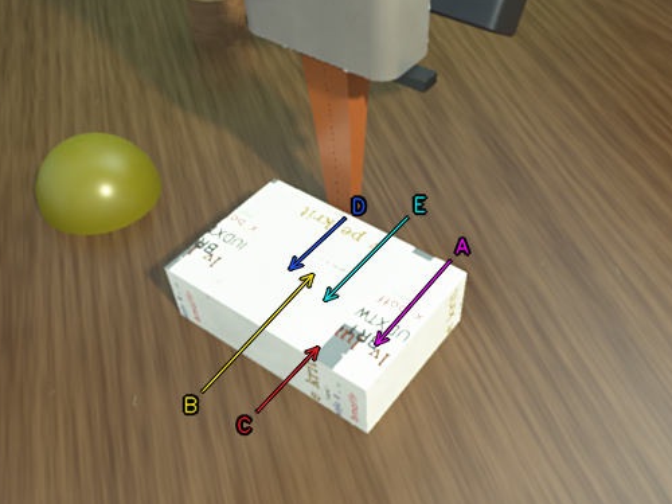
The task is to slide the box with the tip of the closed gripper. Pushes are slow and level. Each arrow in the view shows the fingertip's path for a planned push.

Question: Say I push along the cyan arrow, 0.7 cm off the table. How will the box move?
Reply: It slides along with almost no turn.
